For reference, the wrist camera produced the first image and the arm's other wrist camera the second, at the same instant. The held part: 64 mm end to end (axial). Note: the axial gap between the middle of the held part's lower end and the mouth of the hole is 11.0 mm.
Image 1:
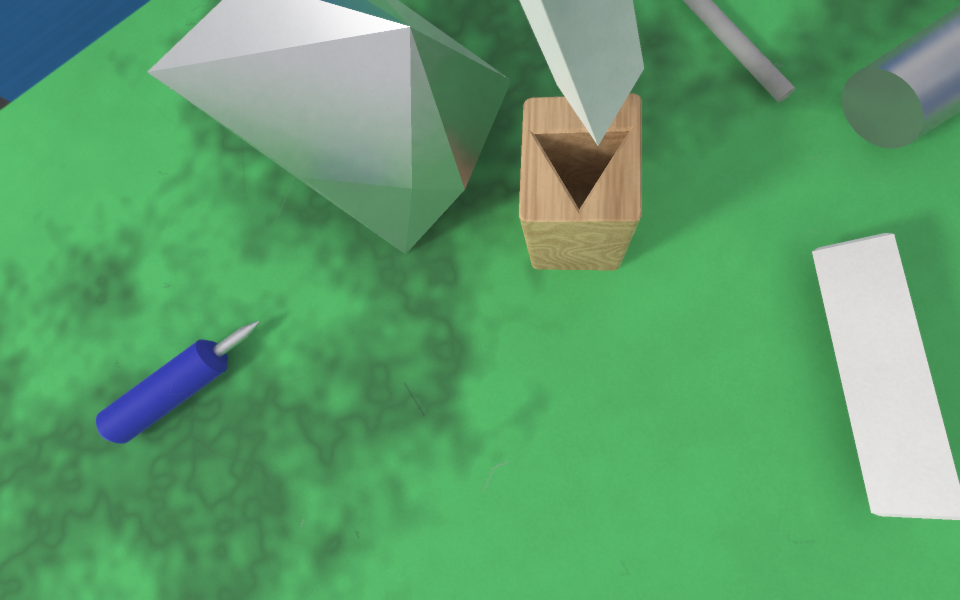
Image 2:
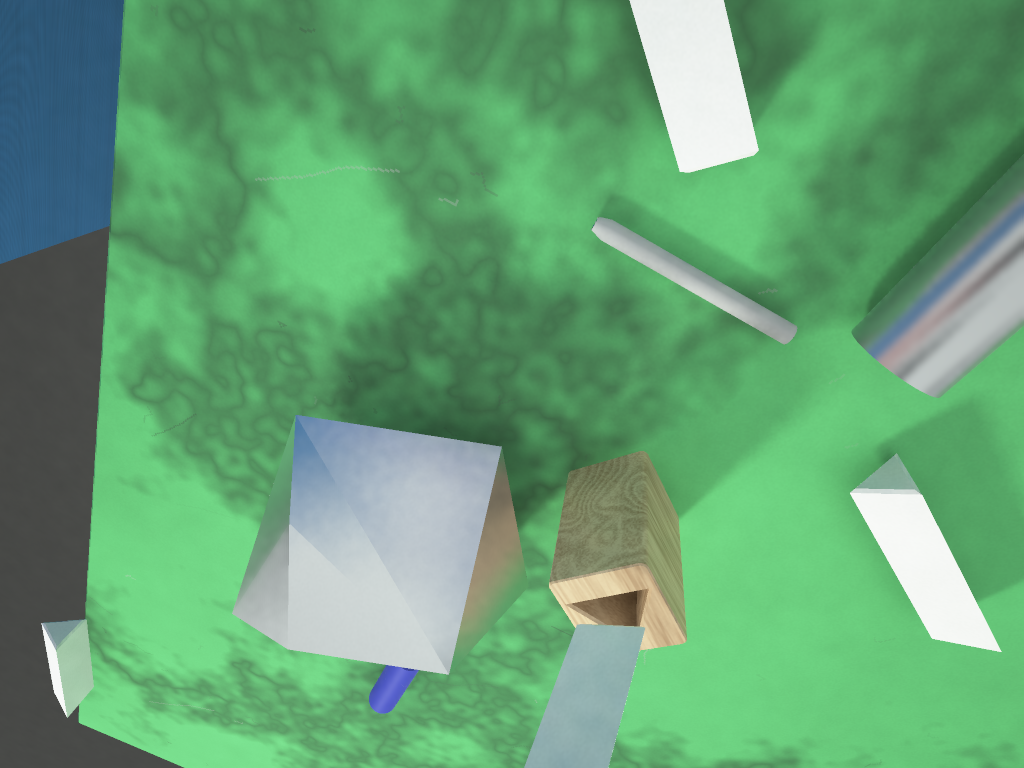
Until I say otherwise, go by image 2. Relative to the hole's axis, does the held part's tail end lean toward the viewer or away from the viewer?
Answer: Away
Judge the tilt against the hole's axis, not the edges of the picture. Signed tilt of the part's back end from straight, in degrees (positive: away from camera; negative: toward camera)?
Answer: +5°
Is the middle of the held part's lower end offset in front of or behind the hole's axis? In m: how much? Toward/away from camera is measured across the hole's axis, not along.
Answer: In front, 0.0065 m
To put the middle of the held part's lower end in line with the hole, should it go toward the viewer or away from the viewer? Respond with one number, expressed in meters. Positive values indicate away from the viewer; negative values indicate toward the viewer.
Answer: +0.0065
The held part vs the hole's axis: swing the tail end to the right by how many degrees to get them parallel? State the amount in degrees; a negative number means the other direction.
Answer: +13
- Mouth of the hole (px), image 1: (580, 156)
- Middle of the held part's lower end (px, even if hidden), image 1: (599, 102)
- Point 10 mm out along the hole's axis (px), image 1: (581, 132)
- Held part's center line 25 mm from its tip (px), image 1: (569, 9)
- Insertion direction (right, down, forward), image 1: [0.16, 0.18, 0.97]
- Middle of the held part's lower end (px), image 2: (619, 637)
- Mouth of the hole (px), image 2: (618, 614)
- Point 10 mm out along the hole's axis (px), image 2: (616, 651)
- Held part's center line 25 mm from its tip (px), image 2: (584, 754)
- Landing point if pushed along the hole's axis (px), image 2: (621, 596)
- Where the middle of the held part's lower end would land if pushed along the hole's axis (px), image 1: (596, 130)
